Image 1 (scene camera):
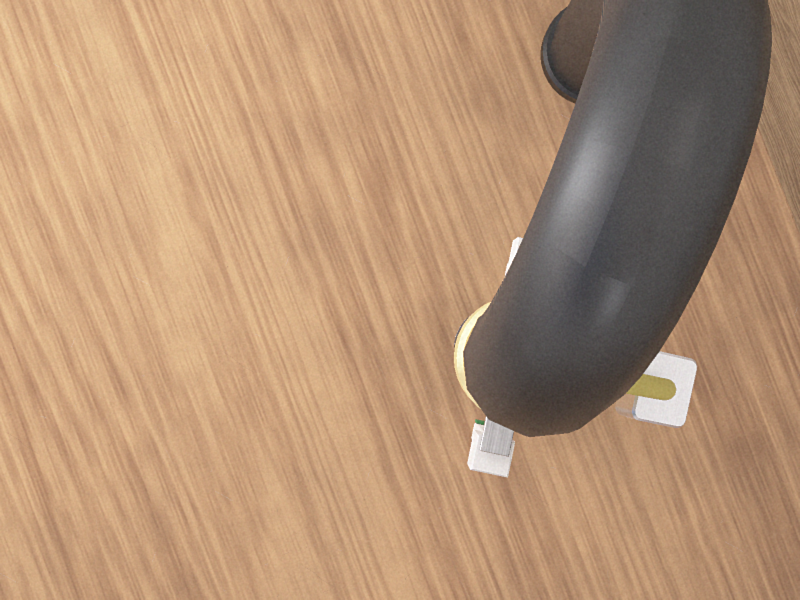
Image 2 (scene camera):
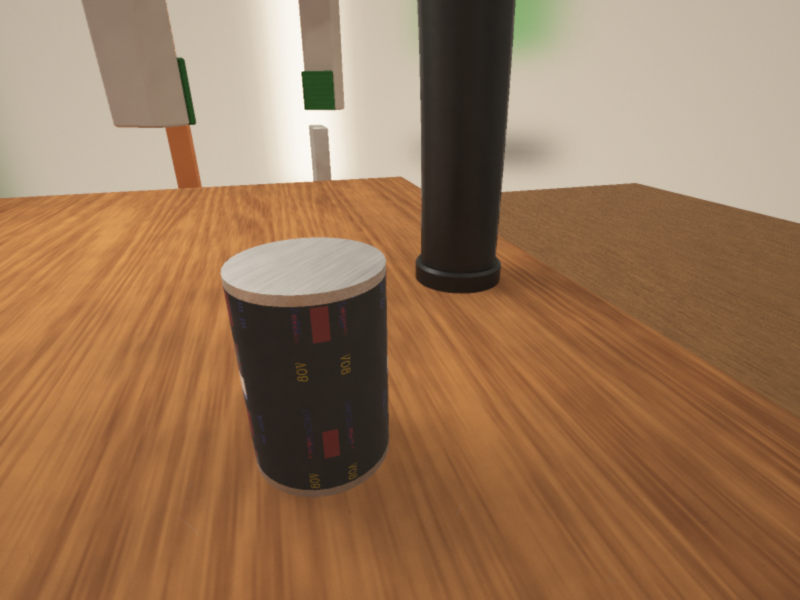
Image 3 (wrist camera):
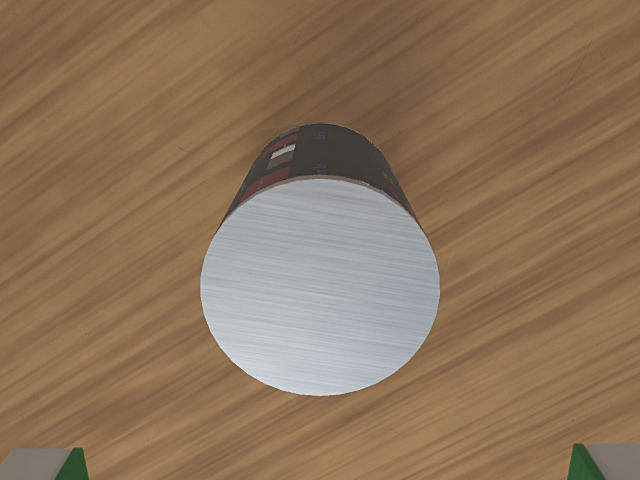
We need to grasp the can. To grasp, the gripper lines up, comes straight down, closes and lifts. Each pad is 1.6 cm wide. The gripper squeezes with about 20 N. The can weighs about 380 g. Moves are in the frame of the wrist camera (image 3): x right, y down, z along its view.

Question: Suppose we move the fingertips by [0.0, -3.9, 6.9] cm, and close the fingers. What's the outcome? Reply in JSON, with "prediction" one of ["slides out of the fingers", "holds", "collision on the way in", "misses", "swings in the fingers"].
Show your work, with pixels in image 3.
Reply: Open fingertips: [174, 272] and [473, 269]
Their height above the table: 9.4 cm
Way in: clear.
The fingers overlap it by 1.6 cm from their tips.
Width at the pads: 7.3 cm
Once gripped, the pads press on it head-on.
Weight: about 380 g
Center of mass: [320, 235], 0.1 cm horizontally from the middle of where it's gripped
The pads can hold that.
Answer: {"prediction": "holds"}
